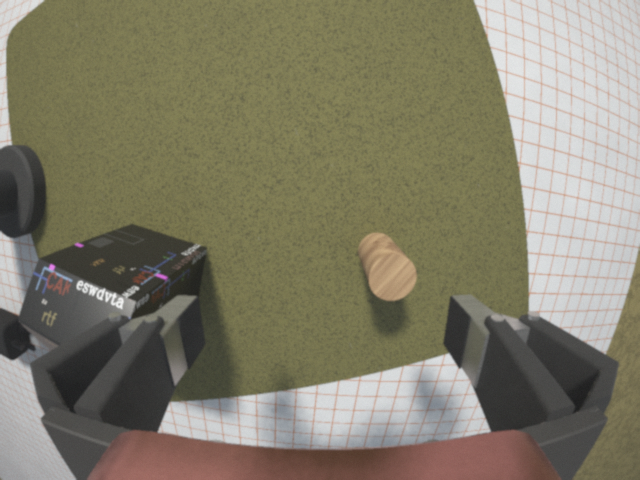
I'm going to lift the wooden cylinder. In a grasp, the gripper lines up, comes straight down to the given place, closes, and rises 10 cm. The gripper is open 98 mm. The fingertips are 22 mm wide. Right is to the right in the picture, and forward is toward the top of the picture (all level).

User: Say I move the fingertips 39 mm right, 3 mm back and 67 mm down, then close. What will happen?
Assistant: It's held firmly, and lifts cleanly.
